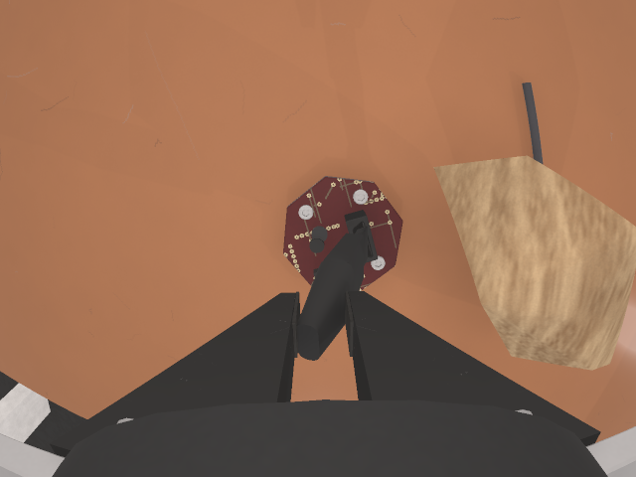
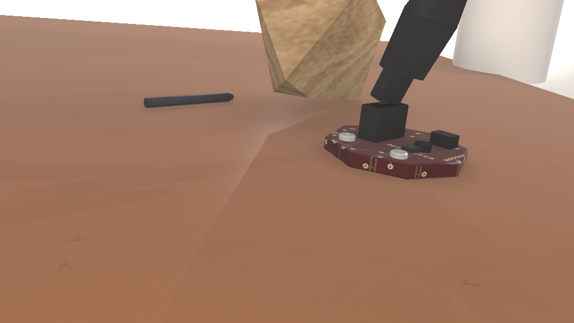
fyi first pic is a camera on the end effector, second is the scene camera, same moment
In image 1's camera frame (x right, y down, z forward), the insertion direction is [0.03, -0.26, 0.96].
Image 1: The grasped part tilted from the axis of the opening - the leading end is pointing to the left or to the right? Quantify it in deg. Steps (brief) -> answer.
Leading end at (362, 242)
50 mm back along its center line: (319, 322)
If it were straight, that would be at (380, 296)
The difference has a component of 67.8 px to the left
At about 3.87 px/mm, that's 67.8 / 3.87 = 17.5 mm
Its back end leans asin(17.5 / 50) = 20° that way, so its leading end points to the right
Answer: 20° right
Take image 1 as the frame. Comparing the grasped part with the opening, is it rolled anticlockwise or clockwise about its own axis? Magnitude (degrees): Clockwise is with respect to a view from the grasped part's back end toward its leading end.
15° clockwise
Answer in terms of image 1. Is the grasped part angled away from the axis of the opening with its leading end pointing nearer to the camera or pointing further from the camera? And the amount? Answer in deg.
4° nearer
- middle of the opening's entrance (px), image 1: (362, 240)
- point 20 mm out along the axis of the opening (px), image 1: (367, 257)
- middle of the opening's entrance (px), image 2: (385, 104)
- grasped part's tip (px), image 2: (386, 100)
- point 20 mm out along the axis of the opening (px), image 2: (393, 50)
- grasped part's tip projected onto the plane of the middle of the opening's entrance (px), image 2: (385, 104)
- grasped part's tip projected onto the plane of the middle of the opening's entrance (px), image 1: (362, 240)
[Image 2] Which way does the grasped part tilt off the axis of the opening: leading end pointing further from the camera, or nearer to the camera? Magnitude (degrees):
8° further
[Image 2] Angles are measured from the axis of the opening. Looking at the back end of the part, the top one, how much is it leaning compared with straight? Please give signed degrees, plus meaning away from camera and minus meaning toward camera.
-8°
